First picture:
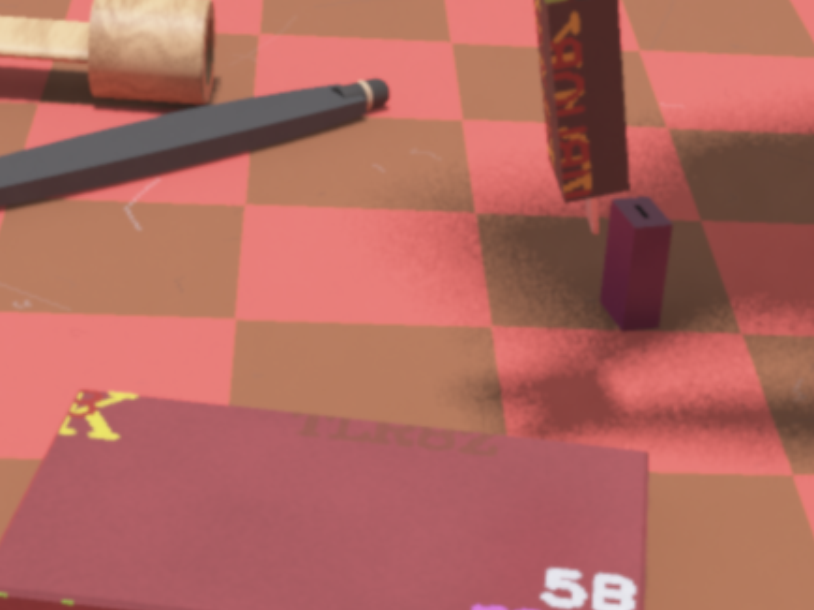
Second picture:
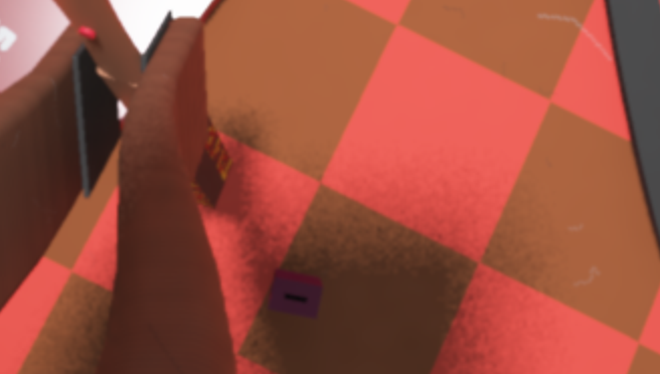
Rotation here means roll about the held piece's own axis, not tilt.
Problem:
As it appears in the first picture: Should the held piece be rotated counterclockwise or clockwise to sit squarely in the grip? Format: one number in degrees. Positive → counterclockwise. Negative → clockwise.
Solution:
+18
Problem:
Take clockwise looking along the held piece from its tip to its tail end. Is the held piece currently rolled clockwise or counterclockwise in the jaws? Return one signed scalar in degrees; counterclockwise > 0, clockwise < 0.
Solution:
+18
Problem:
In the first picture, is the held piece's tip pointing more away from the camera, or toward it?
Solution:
Away
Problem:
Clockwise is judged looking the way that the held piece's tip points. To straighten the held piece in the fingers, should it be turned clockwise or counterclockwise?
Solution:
Counterclockwise
